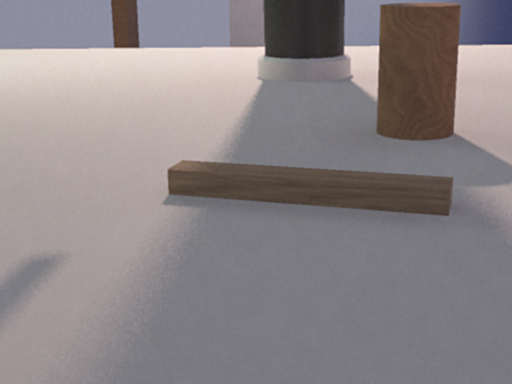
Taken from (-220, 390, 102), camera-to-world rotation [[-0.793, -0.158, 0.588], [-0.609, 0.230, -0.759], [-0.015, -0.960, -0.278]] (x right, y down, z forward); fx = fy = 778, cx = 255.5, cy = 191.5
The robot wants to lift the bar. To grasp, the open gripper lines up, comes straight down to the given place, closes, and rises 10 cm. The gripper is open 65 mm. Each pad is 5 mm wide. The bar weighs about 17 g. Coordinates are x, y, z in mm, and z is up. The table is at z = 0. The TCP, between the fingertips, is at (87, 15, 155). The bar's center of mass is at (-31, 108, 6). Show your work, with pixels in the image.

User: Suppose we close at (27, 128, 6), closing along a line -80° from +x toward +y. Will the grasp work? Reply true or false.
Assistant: Open fingertips: (142, 194) and (216, 161)
Their height above the table: 6 mm
Way in: clear.
The fingers overlap it by 6 mm from their tips.
Width at the pads: 18 mm
Once gripped, the pads press on it about 5° from head-on.
Weight: about 17 g
Center of mass: (306, 186), 62 mm horizontally from the middle of where it's gripped
The pads can hold that.
Answer: true
